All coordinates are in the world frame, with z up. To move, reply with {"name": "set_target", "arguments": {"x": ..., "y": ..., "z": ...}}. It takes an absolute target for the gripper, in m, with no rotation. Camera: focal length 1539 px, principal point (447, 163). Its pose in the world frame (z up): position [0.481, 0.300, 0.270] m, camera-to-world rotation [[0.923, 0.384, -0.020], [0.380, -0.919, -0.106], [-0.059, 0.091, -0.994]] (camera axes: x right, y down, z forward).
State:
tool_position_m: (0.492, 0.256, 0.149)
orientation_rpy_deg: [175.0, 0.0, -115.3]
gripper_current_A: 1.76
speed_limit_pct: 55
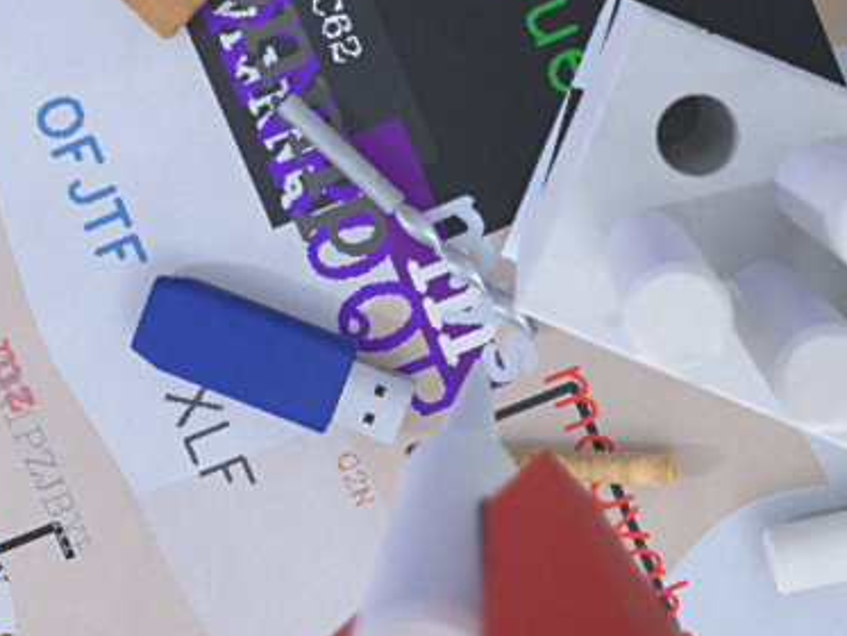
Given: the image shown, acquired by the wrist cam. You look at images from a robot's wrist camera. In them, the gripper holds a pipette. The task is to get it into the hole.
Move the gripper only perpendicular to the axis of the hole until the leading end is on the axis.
{"name": "set_target", "arguments": {"x": 0.507, "y": 0.294, "z": 0.149}}
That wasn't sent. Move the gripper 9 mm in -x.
{"name": "set_target", "arguments": {"x": 0.483, "y": 0.256, "z": 0.149}}
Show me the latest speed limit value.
55%
